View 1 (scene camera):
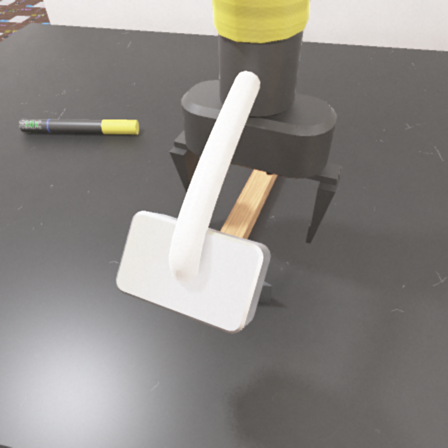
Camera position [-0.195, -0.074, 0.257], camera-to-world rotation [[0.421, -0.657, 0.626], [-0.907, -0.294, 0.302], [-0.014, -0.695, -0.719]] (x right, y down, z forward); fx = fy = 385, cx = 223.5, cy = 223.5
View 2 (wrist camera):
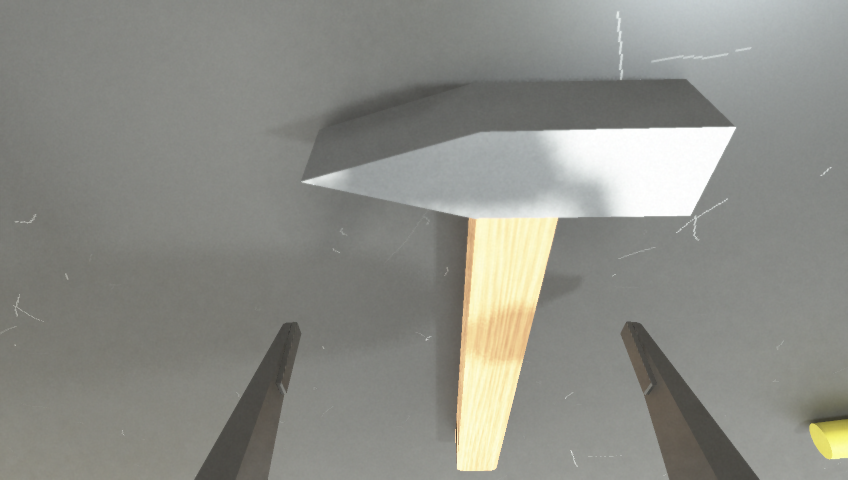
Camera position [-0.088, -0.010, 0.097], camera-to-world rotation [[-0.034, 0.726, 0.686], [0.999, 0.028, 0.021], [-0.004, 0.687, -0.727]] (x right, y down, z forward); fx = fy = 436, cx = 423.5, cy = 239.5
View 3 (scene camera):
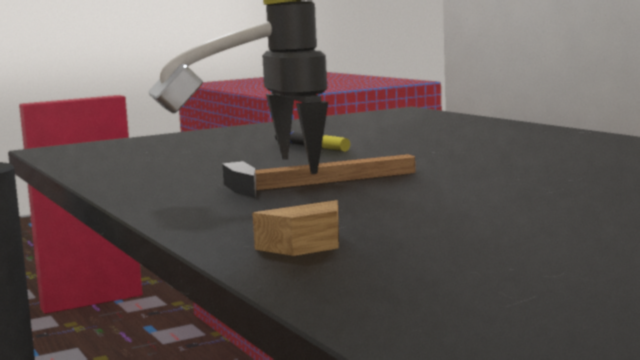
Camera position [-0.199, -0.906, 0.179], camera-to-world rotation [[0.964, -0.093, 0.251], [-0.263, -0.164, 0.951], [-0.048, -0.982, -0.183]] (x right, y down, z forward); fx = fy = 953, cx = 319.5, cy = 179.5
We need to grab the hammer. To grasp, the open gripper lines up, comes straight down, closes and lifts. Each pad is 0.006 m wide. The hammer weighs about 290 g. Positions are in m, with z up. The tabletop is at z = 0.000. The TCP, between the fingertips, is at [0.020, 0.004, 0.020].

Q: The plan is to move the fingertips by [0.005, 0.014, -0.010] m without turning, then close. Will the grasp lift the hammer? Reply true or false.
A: true
